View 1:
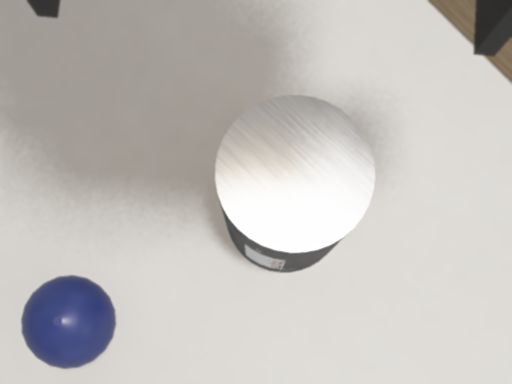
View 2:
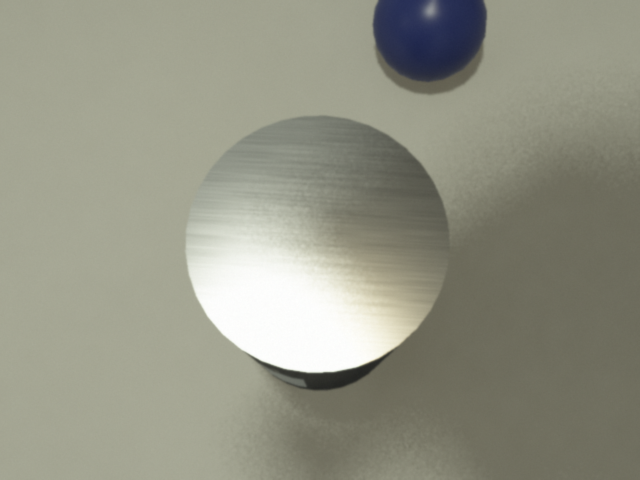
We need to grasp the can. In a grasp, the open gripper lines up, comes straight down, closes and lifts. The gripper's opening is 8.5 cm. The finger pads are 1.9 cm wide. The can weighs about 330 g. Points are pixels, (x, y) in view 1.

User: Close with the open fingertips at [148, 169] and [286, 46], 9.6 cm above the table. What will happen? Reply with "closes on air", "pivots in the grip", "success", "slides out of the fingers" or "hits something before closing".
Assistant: closes on air
